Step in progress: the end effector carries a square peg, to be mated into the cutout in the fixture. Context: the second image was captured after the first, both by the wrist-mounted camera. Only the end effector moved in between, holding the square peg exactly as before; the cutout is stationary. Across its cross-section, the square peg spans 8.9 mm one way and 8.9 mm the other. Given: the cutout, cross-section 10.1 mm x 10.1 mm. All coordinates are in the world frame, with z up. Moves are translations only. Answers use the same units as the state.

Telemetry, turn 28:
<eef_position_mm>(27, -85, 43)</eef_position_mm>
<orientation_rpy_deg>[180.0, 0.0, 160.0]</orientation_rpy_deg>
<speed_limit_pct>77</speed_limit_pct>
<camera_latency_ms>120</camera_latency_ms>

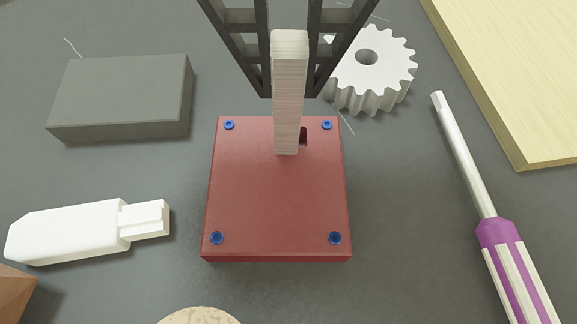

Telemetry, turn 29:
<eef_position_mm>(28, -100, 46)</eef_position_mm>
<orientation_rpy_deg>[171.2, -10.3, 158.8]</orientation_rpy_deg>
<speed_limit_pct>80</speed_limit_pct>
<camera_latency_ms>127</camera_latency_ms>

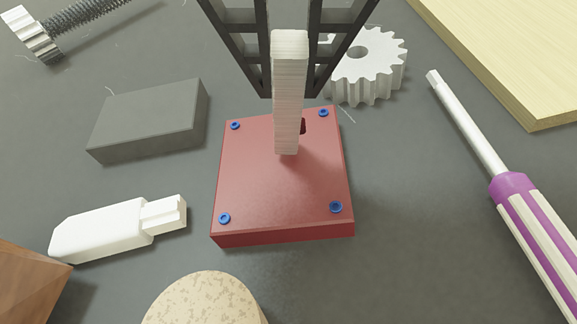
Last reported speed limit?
80%
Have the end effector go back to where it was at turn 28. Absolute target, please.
(27, -85, 43)
